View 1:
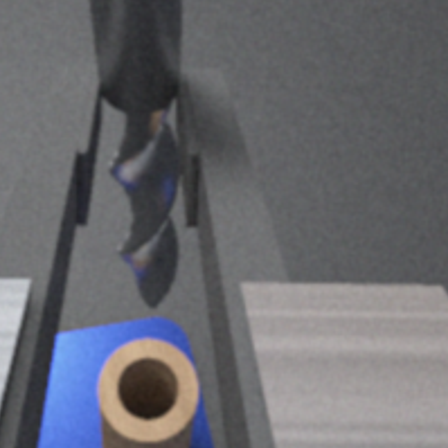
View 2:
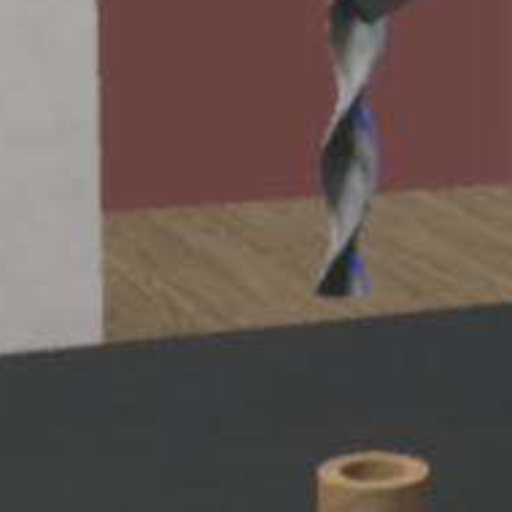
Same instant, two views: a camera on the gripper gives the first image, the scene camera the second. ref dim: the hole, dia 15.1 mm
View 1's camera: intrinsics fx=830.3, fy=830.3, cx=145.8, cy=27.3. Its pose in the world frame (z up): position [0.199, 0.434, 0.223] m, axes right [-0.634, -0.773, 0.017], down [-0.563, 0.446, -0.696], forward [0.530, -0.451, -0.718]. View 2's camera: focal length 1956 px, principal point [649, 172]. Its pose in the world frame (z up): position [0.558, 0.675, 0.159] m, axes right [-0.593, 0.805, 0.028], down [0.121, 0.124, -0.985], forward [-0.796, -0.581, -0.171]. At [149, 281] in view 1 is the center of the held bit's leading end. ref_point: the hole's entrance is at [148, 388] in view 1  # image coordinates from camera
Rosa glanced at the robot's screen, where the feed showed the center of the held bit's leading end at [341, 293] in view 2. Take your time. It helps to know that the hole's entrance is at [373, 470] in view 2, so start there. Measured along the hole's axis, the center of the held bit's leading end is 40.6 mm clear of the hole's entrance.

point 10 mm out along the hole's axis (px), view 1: [148, 371]
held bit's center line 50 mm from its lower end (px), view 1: [143, 152]
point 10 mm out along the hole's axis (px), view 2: [373, 427]
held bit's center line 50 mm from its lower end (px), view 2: [354, 66]
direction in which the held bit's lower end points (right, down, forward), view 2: [-0.08, 0.98, 0.20]
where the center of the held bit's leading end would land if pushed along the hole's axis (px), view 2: [341, 472]
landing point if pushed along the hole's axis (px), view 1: [146, 359]
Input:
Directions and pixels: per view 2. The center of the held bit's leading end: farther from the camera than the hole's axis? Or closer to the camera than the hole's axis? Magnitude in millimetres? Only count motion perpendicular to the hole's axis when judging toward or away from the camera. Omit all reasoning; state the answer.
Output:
closer, 1.2 mm
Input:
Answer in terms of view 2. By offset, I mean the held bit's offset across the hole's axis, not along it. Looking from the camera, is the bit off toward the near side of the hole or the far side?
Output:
Near side
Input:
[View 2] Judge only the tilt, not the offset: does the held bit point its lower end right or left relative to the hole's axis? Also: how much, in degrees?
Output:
left, 3°
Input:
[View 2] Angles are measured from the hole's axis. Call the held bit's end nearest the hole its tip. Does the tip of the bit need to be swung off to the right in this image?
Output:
Yes.
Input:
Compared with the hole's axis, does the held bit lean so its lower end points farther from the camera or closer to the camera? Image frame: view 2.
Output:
farther
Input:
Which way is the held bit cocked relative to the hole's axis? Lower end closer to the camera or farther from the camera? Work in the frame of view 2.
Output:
farther
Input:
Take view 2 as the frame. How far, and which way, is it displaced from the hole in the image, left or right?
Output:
7.0 mm left
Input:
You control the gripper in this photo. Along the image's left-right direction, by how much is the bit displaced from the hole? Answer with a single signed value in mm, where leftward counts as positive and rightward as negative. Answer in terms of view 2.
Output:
+7.0 mm
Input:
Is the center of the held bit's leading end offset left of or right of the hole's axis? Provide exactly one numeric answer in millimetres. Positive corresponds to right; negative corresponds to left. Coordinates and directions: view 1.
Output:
-0.8
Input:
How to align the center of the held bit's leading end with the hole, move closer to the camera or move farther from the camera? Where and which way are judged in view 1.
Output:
closer
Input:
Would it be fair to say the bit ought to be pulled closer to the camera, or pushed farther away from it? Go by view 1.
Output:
pulled
